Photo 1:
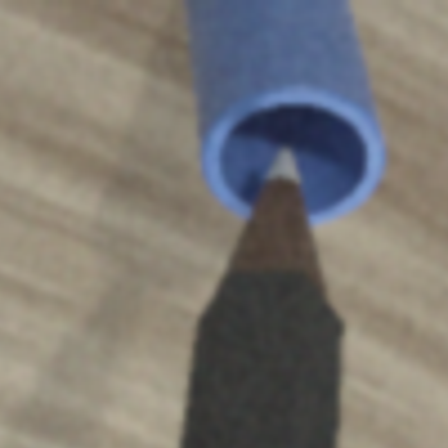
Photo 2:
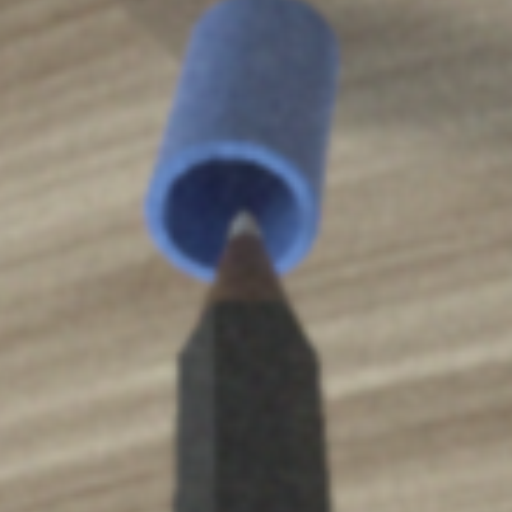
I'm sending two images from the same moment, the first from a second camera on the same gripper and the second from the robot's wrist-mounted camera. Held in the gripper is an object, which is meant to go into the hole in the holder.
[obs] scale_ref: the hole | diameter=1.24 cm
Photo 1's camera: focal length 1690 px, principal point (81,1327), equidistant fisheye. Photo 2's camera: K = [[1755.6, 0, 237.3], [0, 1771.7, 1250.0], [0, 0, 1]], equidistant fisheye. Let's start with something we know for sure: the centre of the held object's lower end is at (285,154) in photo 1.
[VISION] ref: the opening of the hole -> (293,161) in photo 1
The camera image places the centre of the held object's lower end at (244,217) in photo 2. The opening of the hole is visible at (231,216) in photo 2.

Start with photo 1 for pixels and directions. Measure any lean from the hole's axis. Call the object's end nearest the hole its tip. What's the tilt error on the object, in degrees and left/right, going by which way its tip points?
7° right
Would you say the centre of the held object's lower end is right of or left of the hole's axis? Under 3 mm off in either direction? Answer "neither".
neither
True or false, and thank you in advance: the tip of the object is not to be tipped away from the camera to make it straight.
True
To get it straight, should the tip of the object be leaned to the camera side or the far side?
Lean it 3° to the camera side.
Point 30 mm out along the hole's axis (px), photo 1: (328,389)
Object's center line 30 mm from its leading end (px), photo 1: (265,369)
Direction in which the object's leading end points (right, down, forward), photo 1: [0.12, -0.94, 0.31]
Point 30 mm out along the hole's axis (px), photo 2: (192,416)
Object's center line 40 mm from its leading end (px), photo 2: (251,467)
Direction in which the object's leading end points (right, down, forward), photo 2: [-0.01, -0.86, 0.51]
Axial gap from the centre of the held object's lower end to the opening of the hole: 0.2 mm
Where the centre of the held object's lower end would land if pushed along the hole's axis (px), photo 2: (244,216)
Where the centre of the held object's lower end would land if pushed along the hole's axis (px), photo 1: (284,153)
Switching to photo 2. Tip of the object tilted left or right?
Left
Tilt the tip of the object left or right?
Right
